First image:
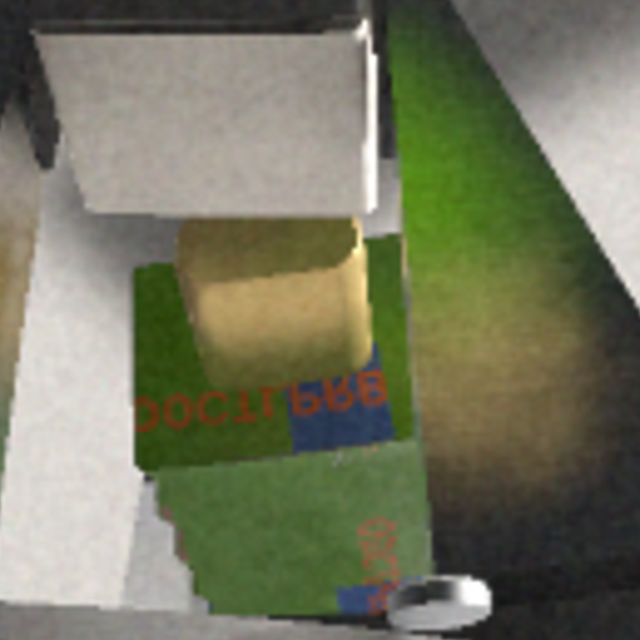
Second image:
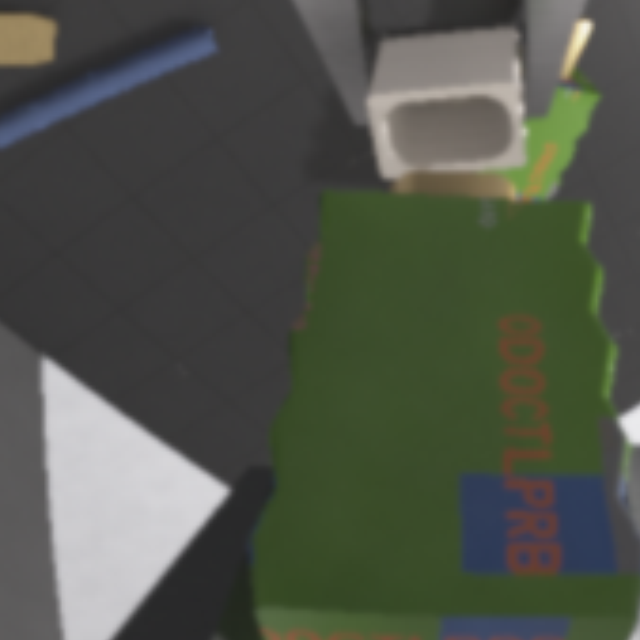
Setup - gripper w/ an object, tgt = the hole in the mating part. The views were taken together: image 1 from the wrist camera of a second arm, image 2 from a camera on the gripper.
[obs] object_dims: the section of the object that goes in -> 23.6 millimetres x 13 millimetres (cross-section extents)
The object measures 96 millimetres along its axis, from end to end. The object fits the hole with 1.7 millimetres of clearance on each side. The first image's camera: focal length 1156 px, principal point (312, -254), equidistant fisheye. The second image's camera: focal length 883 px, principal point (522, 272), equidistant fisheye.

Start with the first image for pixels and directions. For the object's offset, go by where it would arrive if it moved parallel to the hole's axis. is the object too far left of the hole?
no
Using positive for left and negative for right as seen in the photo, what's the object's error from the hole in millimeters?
-1.9 mm
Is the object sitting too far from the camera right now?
Yes
